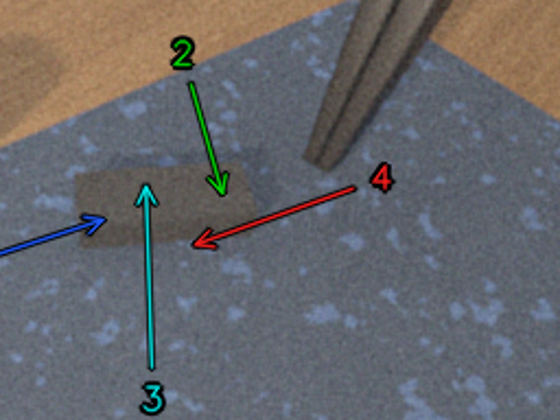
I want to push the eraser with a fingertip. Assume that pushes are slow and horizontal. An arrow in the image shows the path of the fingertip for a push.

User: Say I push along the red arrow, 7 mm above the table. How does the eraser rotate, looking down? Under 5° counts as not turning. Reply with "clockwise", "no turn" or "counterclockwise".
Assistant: clockwise
